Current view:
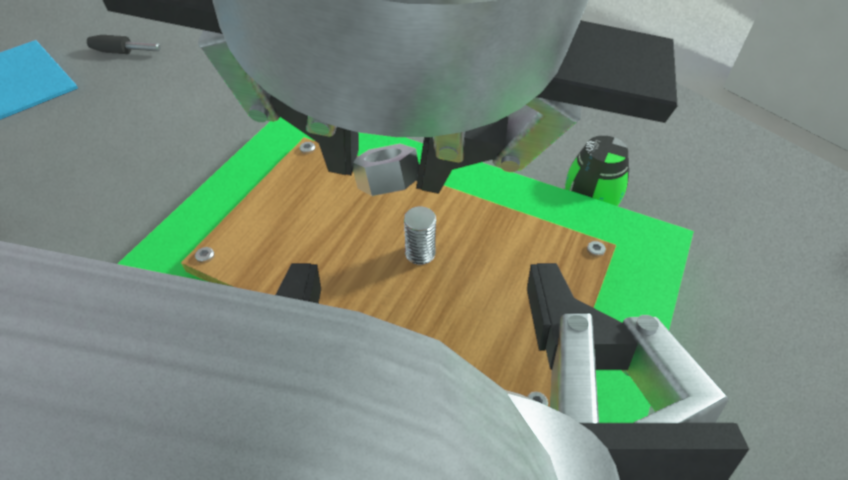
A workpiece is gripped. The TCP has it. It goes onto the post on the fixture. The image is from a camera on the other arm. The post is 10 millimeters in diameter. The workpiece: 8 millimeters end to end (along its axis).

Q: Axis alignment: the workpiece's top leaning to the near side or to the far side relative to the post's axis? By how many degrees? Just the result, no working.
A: 24 degrees to the far side

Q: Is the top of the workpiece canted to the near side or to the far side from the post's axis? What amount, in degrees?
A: 24 degrees to the far side

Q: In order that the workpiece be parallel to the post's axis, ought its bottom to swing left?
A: Yes

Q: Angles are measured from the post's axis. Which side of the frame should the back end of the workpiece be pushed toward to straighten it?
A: Right
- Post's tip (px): [419, 217]
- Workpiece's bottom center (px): [389, 183]
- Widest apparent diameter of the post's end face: 32 px
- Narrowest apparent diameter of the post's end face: 23 px
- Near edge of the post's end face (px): [420, 229]
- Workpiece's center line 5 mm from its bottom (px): [385, 166]
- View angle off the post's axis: 42 degrees
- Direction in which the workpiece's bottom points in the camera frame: [0.19, 0.88, 0.43]
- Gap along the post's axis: 15 mm
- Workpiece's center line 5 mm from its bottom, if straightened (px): [388, 170]
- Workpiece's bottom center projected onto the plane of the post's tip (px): [392, 218]
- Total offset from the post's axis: 8 mm
